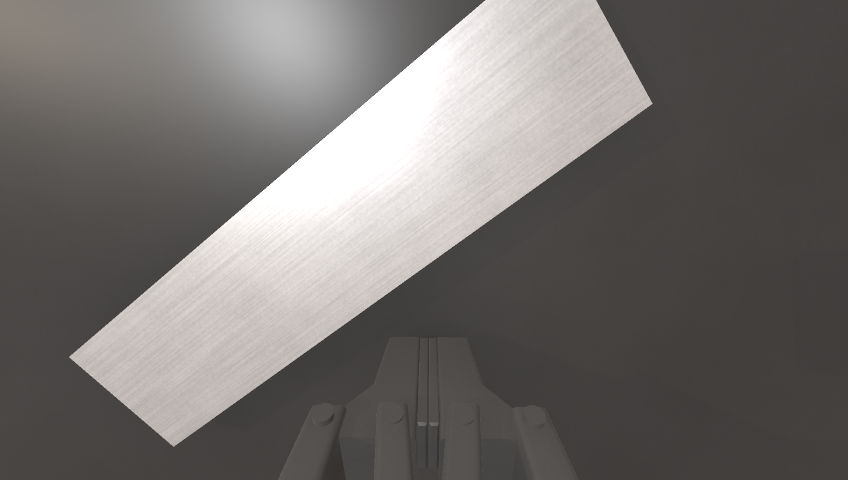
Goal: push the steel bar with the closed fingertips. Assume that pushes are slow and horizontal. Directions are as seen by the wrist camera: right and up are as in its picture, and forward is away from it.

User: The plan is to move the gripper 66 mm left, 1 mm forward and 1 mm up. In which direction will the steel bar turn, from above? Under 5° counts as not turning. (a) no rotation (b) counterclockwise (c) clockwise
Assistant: c
